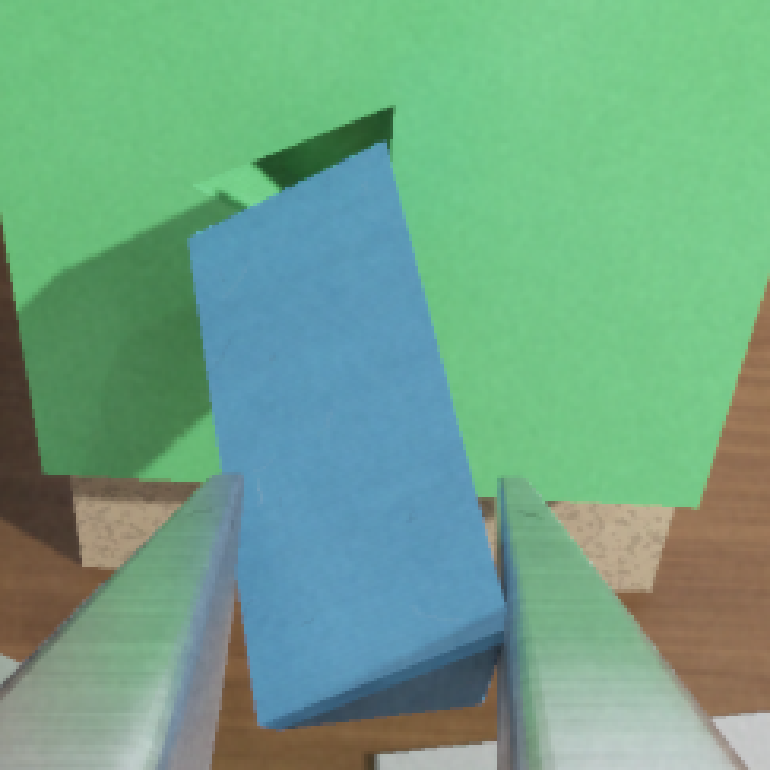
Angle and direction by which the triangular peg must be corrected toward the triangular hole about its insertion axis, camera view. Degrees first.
4° clockwise
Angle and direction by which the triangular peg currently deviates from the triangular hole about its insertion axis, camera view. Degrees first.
4° counterclockwise
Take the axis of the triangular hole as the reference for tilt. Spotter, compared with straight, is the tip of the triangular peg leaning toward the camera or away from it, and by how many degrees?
Toward the camera, 18°
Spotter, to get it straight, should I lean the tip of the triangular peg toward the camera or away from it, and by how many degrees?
Away from the camera, 18°
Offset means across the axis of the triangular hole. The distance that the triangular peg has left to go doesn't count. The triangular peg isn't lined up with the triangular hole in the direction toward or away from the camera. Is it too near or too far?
Too near
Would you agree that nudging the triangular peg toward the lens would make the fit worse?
Yes
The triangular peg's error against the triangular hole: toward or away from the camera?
Toward
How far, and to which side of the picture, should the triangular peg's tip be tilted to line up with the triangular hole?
18° to the right
